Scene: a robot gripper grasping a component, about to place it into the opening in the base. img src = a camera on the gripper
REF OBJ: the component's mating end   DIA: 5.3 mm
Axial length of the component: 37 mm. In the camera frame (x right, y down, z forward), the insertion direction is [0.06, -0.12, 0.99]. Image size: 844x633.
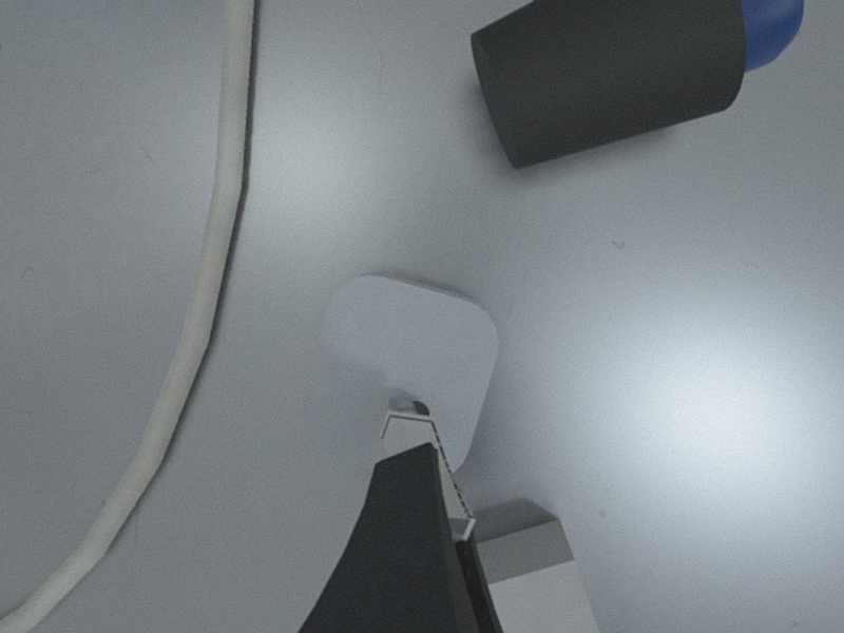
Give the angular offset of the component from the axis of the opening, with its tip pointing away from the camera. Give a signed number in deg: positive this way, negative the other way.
-15
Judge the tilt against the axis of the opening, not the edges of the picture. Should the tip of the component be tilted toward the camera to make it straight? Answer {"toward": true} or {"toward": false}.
{"toward": false}
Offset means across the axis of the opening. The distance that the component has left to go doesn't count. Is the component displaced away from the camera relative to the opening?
No
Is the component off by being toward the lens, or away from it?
Toward the lens, 1.9 mm.
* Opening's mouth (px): [415, 414]
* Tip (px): [400, 403]
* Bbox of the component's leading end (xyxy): [388, 392, 412, 413]
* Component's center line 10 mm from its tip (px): [409, 431]
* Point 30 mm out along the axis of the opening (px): [403, 464]
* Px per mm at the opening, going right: 4.6
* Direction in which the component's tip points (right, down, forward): [-0.21, -0.45, 0.87]
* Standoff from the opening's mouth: 1.5 mm
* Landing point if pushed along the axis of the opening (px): [401, 401]
